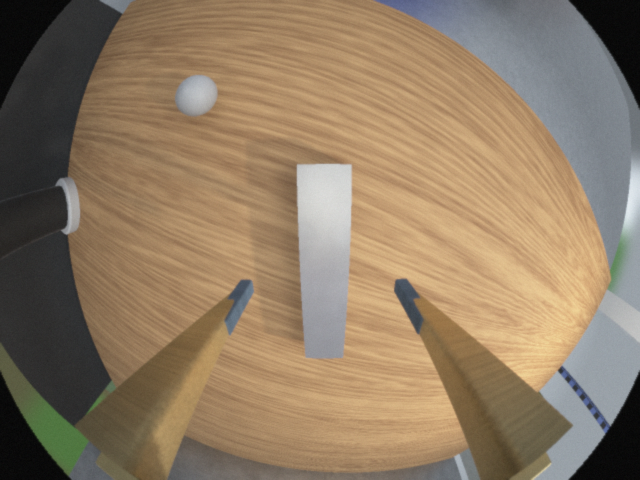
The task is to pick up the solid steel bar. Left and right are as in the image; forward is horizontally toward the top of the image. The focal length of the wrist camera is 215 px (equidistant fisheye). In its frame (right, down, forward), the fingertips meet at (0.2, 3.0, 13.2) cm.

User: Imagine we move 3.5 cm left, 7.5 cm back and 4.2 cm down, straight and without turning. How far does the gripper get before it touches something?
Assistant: About 7.0 cm

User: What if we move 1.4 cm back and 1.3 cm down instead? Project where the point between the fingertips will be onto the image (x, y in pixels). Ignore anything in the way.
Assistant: (323, 295)

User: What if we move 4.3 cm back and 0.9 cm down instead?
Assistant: (323, 330)

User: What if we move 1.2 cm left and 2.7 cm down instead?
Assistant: (307, 269)

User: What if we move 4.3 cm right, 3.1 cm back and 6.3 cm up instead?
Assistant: (410, 397)
